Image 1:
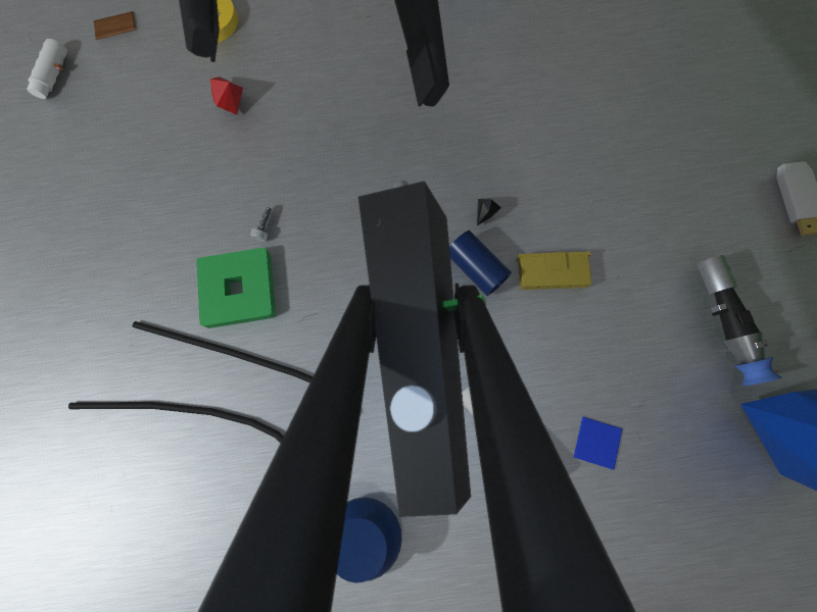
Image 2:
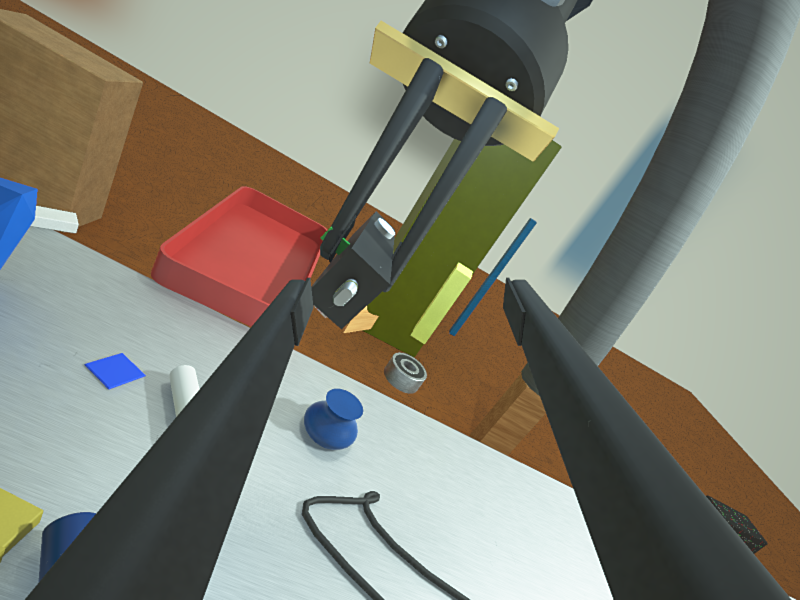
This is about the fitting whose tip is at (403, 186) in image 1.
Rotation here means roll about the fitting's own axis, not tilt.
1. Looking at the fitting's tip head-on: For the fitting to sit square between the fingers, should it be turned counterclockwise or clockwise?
Counterclockwise

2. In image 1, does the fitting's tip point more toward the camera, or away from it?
Away
